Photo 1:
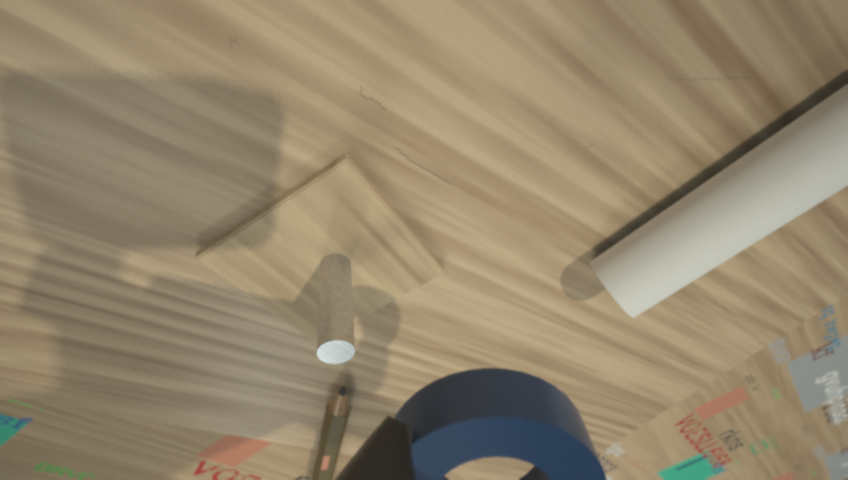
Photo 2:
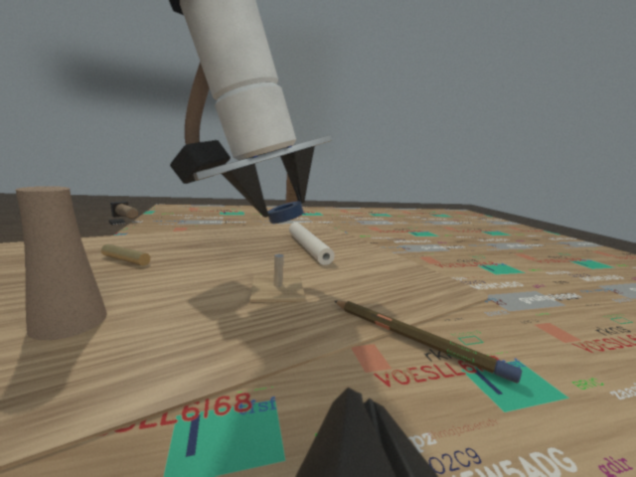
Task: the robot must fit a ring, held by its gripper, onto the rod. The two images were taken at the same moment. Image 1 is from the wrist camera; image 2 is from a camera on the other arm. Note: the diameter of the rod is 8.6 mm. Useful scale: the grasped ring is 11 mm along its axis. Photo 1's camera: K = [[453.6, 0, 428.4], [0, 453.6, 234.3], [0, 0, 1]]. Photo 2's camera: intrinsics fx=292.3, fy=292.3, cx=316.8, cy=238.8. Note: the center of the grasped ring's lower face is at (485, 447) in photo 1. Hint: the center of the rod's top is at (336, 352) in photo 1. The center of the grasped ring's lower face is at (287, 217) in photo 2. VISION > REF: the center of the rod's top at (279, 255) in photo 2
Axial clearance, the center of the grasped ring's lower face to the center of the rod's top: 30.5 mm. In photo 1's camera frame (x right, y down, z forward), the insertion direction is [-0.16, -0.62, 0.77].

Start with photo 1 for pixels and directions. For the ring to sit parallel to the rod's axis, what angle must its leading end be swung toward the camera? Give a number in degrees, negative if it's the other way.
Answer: 18
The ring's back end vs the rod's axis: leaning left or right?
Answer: left
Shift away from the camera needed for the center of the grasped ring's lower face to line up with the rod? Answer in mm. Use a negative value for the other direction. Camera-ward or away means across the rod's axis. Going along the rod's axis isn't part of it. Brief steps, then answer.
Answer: Photo 1: leading end at (485, 447), rod at (336, 352)
Photo 2: leading end at (287, 217), rod at (279, 255)
Let g be the gap along the axis, d the offset away from photo 1's camera, and s the offset to the right in photo 1
s ≈ 27.1 mm
In photo 1 it looks 17.8 mm out along the axis: 0.79 g + 0.6 d - 0.09 s = 17.8
In photo 2 it looks 6.6 mm across the axis (right is positive): 0.89 d + 0.46 s = 6.6
Solving: g = 30.6 mm, d = -6.6 mm
Answer: 6.6
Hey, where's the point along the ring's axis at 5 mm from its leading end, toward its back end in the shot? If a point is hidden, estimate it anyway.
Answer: (489, 472)
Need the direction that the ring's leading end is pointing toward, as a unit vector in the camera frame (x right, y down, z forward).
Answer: [0.00, -0.37, 0.93]
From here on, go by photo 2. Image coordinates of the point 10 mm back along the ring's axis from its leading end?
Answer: (284, 207)
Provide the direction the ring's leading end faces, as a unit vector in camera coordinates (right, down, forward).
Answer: [0.27, 0.92, 0.30]
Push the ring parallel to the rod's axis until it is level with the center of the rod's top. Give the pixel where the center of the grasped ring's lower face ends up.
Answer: (285, 246)
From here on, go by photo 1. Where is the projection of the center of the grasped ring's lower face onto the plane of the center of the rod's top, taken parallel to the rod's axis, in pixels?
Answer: (451, 316)
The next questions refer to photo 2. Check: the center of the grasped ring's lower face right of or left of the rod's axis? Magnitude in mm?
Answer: right, 6.2 mm
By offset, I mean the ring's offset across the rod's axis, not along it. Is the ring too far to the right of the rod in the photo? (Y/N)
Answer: Y
